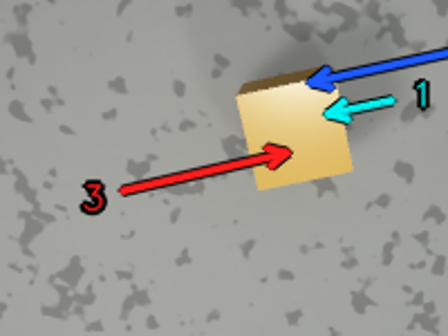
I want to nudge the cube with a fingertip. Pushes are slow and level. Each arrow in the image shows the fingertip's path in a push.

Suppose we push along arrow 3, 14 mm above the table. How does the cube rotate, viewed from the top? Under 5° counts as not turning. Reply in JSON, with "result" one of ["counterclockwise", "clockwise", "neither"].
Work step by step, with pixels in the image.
The push goes from (123, 190) to (286, 153).
In the image, it goes mostly right.
The center of mass is at (295, 125).
The push's line passes below the center of mass.
Pushing right, below the center of mass, turns it counterclockwise.
Answer: {"result": "counterclockwise"}
